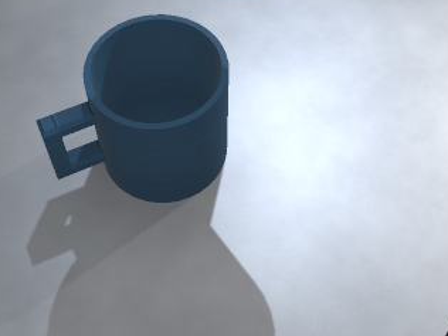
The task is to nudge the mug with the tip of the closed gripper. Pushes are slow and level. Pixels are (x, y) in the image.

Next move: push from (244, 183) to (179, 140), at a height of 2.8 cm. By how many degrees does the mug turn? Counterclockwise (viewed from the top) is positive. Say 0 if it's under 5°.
0
